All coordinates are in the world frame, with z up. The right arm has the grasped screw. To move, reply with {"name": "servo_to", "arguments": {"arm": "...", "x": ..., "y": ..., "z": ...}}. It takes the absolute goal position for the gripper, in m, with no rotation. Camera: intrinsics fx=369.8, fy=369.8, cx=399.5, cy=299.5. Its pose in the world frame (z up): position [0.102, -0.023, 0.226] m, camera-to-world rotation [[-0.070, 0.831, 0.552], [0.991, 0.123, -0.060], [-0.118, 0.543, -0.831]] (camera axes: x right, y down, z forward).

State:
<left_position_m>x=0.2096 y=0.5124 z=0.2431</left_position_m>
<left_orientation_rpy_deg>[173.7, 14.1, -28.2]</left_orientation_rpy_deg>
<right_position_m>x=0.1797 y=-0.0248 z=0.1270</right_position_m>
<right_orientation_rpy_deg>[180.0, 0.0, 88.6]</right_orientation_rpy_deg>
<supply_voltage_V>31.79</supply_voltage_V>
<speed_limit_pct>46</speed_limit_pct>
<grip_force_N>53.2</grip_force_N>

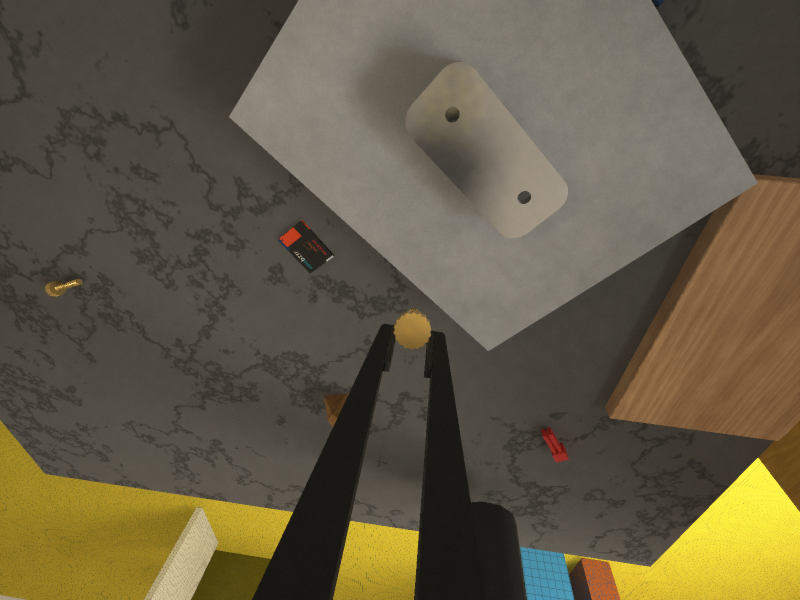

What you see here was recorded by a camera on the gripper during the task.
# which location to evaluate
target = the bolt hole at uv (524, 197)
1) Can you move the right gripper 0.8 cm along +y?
{"name": "servo_to", "arguments": {"arm": "right", "x": 0.1797, "y": -0.0168, "z": 0.1270}}
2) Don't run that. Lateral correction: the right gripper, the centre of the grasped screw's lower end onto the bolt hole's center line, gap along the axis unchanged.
{"name": "servo_to", "arguments": {"arm": "right", "x": 0.1413, "y": 0.0152, "z": 0.1270}}
